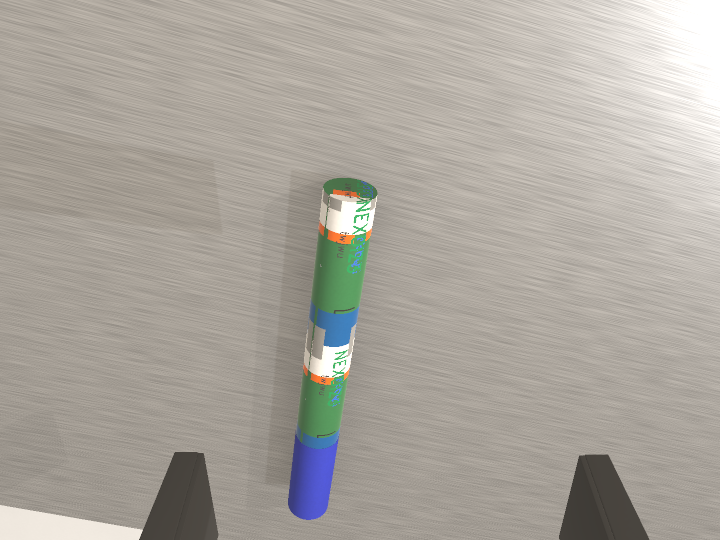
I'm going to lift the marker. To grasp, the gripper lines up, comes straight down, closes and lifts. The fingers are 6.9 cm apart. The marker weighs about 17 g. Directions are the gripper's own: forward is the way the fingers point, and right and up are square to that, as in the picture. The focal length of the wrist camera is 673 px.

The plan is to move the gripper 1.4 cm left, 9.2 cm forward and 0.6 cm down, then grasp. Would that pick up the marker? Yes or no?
Yes

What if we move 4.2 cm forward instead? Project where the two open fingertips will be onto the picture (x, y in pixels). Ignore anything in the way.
[245, 354] and [524, 356]

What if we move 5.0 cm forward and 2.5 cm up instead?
[240, 253] and [532, 254]

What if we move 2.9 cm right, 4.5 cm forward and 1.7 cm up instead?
[362, 294] and [654, 295]
